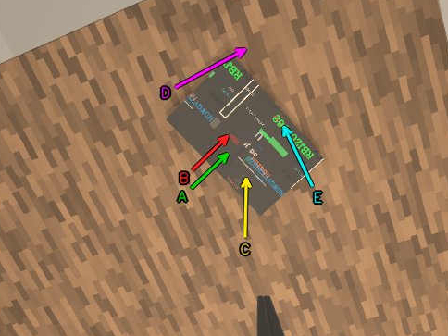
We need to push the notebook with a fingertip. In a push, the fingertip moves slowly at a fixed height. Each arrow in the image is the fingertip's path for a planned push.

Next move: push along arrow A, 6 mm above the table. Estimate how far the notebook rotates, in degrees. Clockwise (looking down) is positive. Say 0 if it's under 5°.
0
